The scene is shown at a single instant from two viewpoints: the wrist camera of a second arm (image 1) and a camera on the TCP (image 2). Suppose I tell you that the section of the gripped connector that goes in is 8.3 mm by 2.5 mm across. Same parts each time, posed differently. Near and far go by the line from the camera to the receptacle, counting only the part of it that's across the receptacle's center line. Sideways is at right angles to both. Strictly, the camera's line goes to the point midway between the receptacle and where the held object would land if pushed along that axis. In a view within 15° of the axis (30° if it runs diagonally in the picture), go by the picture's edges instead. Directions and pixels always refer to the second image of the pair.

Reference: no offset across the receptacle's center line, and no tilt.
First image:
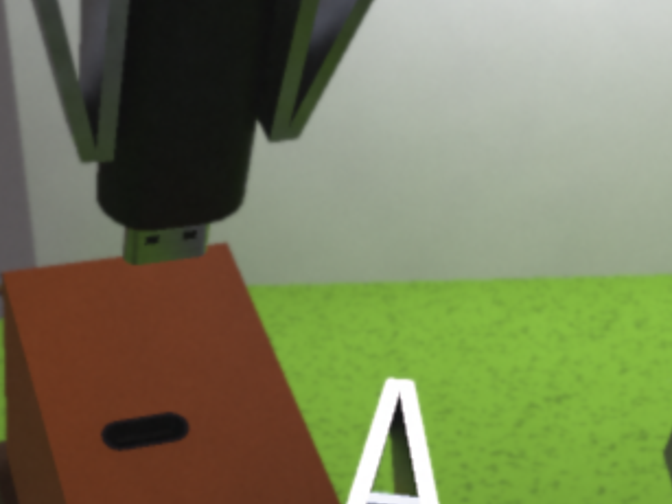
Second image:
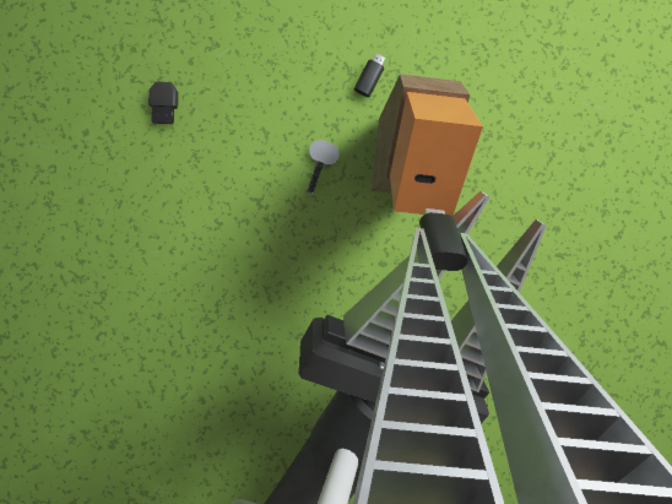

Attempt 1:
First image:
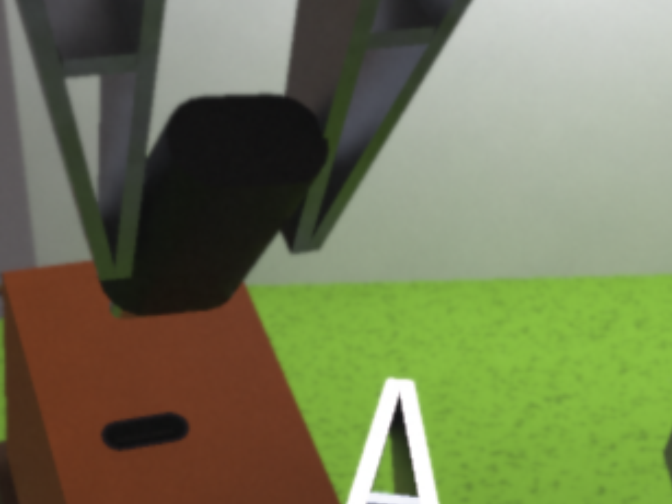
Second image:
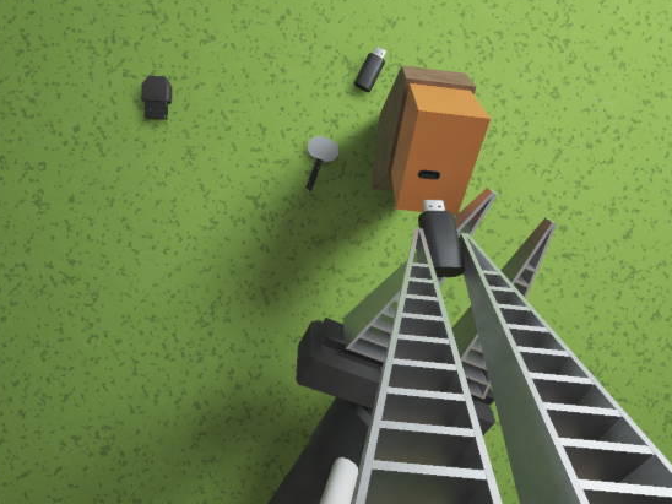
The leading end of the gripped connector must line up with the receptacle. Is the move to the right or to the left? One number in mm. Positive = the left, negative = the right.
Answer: -1.5

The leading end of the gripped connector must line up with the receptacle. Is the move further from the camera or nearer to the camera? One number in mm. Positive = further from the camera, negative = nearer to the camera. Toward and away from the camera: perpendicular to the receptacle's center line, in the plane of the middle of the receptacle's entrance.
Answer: 0.0

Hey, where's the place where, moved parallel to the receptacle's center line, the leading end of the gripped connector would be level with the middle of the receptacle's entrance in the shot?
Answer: (425, 175)

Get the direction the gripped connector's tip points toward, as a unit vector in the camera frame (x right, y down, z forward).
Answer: [-0.02, -0.84, 0.54]

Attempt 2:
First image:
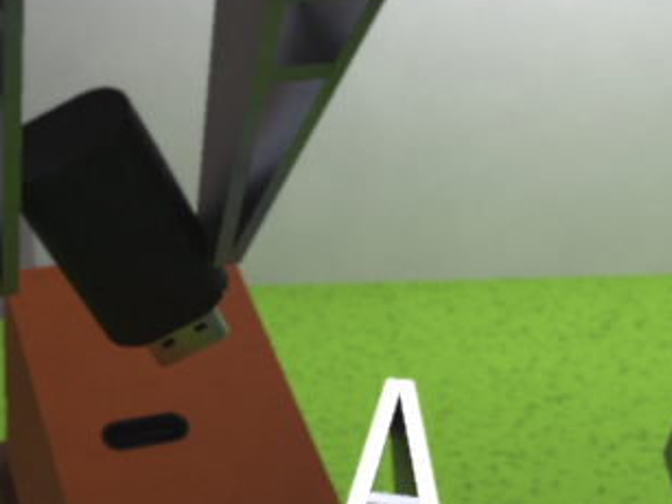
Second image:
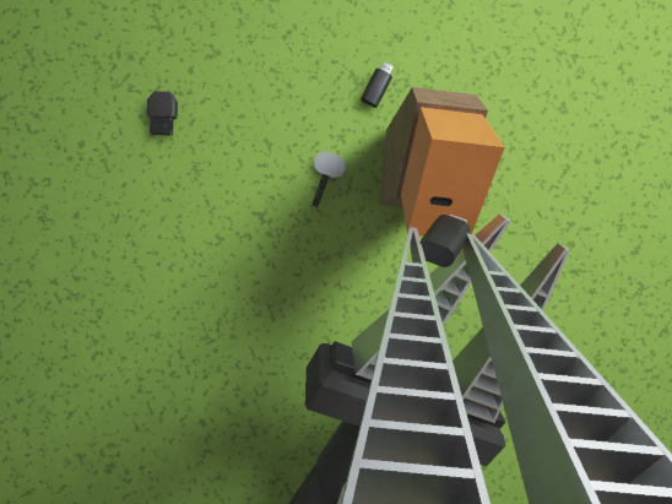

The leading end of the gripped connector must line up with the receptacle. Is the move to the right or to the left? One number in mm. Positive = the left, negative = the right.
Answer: 3.9

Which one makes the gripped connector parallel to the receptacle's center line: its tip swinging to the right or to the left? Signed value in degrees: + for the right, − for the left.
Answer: -20

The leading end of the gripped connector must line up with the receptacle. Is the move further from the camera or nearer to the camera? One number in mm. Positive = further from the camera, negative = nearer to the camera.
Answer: -2.0

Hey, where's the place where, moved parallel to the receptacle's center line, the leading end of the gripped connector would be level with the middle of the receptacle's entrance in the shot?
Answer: (451, 202)

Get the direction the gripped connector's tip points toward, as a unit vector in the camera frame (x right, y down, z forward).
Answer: [0.48, -0.40, 0.78]

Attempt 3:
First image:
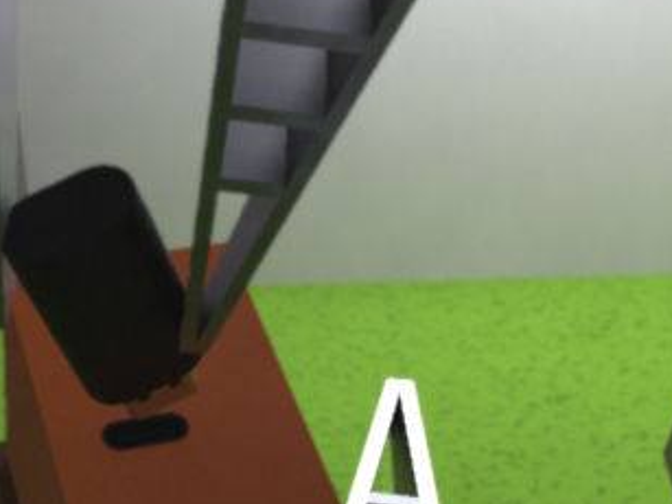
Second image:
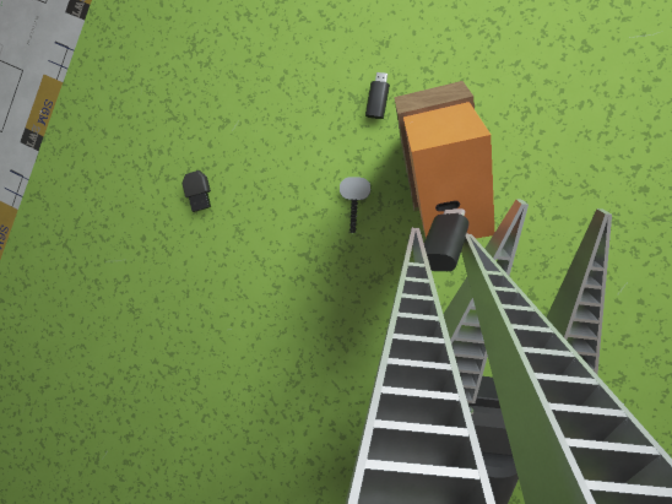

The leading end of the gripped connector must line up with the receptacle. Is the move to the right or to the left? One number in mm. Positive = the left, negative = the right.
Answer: 1.9

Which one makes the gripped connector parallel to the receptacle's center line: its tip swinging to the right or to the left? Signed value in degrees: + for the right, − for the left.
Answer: -21

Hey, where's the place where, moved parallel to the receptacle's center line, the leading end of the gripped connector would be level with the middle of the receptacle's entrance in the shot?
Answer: (452, 204)

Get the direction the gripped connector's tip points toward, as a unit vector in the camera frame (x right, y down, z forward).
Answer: [0.40, -0.61, 0.69]

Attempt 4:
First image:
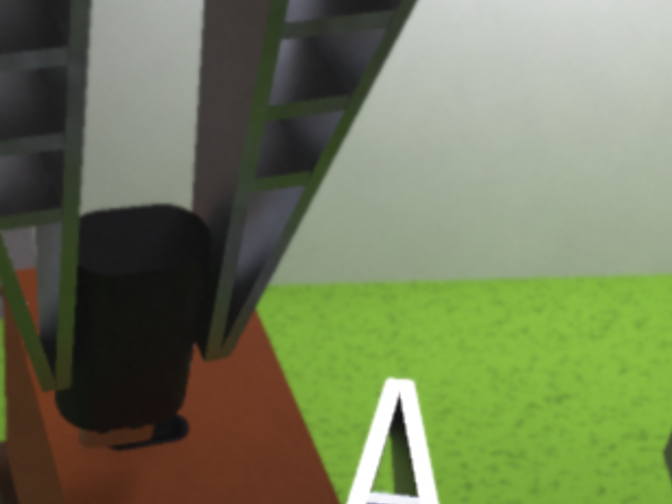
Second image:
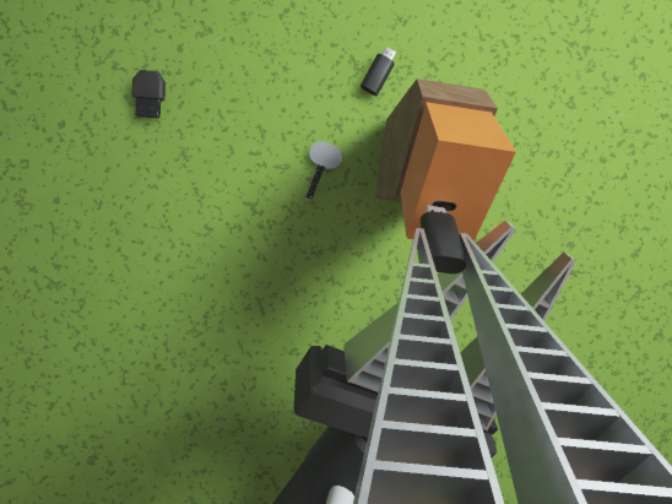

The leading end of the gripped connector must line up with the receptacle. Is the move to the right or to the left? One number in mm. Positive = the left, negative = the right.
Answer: -3.8

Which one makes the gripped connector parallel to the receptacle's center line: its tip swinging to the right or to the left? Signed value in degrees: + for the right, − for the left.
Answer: -1

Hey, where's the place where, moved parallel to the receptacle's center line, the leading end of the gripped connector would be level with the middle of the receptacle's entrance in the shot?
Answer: (434, 206)

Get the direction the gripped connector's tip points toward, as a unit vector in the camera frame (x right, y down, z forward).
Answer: [0.05, -0.67, 0.74]

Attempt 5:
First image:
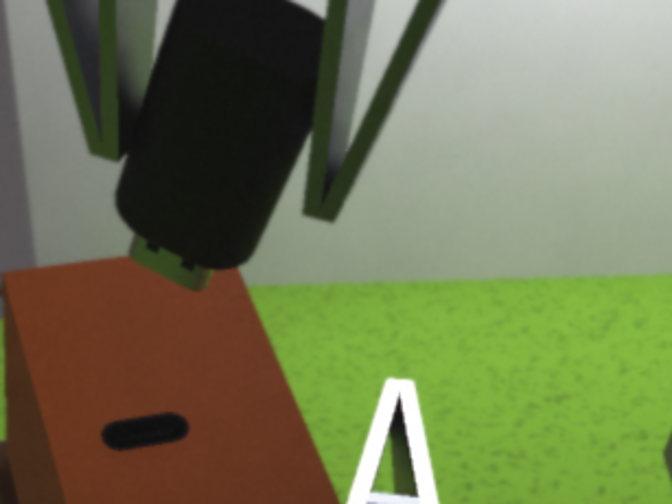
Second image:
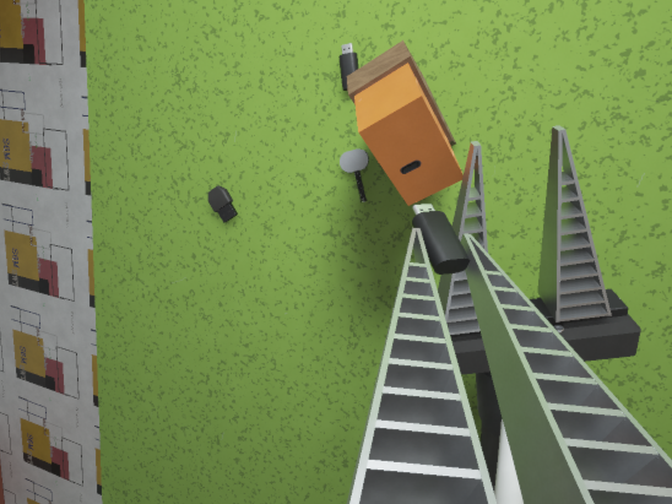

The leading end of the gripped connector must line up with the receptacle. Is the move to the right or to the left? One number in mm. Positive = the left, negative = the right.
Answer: 0.3

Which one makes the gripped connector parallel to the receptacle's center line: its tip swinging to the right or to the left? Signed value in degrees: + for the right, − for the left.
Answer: 8

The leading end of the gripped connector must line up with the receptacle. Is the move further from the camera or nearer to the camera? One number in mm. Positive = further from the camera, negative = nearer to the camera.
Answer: -1.3

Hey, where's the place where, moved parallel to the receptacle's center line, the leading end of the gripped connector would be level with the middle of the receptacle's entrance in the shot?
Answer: (411, 169)

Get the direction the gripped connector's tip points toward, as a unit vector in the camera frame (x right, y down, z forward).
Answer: [-0.20, -0.71, 0.67]
